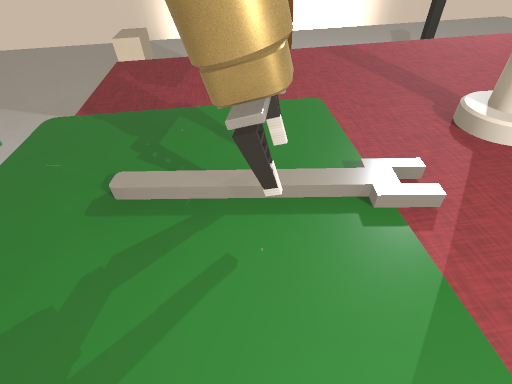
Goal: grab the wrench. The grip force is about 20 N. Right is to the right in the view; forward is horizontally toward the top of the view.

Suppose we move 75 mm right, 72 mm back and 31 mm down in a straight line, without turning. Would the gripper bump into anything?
Yes.
